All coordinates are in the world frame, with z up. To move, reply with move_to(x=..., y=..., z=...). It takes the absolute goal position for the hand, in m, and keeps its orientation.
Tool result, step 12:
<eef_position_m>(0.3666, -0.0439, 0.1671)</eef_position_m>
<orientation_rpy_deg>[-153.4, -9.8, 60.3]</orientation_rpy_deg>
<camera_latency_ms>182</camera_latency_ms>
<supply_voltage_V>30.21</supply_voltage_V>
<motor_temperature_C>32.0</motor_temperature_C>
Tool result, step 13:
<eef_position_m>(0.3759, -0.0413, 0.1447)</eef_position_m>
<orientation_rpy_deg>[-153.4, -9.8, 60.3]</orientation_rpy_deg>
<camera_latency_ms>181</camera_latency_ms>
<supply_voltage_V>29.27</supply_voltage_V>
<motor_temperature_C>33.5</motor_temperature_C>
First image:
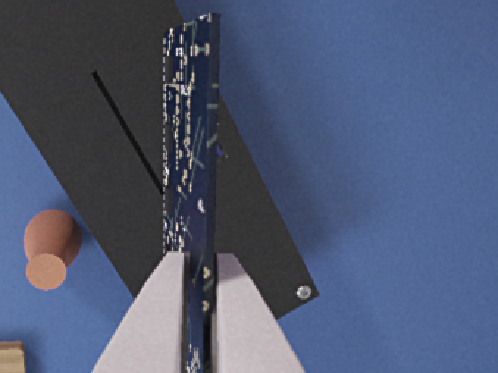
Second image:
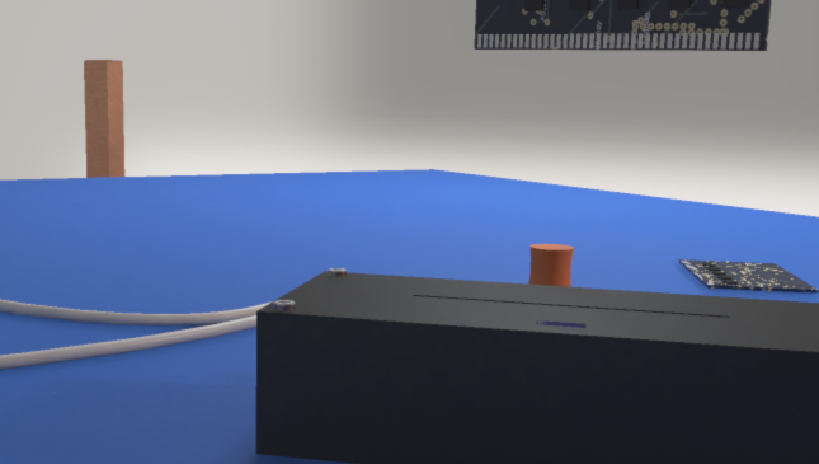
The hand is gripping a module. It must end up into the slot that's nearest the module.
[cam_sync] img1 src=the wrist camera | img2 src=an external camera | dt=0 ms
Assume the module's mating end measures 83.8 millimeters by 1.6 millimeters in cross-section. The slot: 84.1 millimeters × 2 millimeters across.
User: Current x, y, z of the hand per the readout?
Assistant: (0.3759, -0.0413, 0.1447)
